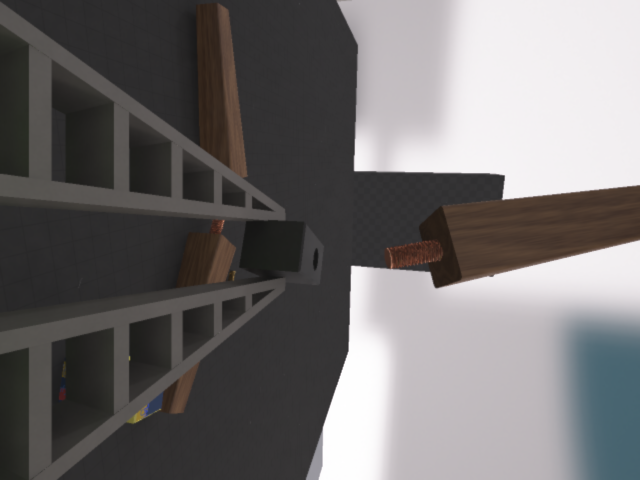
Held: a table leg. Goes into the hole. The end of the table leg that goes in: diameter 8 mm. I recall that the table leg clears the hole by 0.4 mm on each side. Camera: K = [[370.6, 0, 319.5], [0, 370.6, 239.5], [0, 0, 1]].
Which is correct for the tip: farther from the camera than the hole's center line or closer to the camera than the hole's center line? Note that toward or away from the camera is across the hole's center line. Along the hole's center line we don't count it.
closer

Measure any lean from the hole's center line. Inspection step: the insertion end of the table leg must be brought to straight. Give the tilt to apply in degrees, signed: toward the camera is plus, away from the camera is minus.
-17°

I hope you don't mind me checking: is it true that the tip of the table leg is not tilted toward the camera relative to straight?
No

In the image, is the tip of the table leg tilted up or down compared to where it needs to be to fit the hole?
down

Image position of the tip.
[387, 258]

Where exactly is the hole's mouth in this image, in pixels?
[315, 259]

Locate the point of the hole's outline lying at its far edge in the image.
[318, 259]

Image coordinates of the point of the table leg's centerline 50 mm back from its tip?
[519, 235]

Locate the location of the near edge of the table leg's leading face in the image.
[390, 258]

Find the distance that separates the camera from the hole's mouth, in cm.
14.4 cm

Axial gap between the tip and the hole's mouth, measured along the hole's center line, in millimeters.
27 mm

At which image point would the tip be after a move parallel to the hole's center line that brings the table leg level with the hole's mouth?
[311, 253]

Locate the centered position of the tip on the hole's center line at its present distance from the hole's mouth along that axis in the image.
[387, 264]

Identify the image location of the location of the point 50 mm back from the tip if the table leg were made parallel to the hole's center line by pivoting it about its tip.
[543, 269]
